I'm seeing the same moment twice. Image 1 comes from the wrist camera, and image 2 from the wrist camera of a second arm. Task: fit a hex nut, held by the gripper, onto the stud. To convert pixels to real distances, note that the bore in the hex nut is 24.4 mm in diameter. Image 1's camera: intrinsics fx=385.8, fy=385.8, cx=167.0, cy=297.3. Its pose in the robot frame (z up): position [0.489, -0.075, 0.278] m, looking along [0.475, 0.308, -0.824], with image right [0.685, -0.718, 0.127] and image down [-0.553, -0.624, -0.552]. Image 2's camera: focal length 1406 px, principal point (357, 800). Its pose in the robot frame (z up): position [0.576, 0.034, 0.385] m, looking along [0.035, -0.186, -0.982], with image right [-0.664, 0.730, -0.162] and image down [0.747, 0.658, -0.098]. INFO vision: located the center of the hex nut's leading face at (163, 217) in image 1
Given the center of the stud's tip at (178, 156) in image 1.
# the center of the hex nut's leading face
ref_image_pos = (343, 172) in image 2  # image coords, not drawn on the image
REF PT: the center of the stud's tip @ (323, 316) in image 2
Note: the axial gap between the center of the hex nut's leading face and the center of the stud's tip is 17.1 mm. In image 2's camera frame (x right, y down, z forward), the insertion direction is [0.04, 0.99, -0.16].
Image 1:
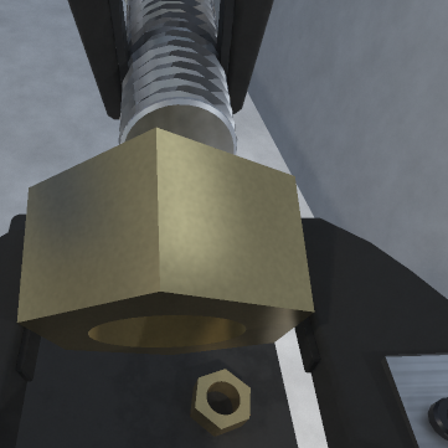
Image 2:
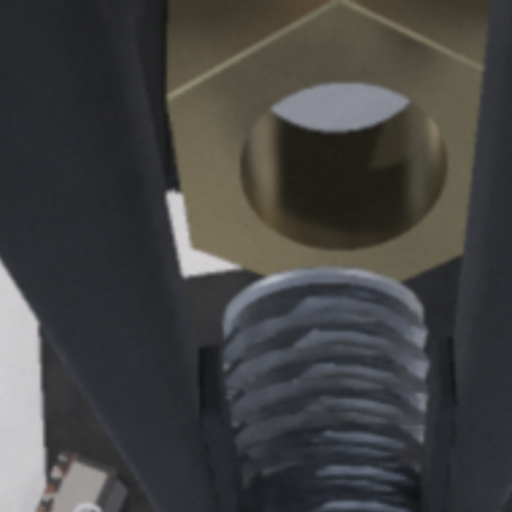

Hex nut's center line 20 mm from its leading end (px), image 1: (167, 331)
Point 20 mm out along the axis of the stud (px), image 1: (182, 235)
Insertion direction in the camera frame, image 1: [-0.02, -0.86, 0.51]
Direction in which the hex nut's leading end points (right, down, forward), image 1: [-0.03, -0.96, 0.29]
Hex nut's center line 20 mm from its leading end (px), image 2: (337, 50)
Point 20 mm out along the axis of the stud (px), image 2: (316, 158)
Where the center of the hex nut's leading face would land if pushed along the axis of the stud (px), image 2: (350, 309)
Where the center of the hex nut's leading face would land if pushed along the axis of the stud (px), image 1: (162, 150)
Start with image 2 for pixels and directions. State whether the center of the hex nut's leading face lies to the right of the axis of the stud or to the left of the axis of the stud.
Right
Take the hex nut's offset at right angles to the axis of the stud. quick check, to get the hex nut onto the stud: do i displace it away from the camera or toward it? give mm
away from the camera, 1.4 mm
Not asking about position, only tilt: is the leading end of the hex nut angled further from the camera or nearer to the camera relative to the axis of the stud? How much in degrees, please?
Nearer, 14°
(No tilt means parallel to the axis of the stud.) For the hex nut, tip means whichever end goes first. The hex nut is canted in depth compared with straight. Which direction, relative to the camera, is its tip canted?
Toward the camera
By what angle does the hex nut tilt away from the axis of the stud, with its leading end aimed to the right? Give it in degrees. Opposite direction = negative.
0
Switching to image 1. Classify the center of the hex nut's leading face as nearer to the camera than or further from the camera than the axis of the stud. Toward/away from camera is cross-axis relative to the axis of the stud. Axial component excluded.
Nearer
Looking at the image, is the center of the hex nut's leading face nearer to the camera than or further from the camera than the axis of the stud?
Nearer
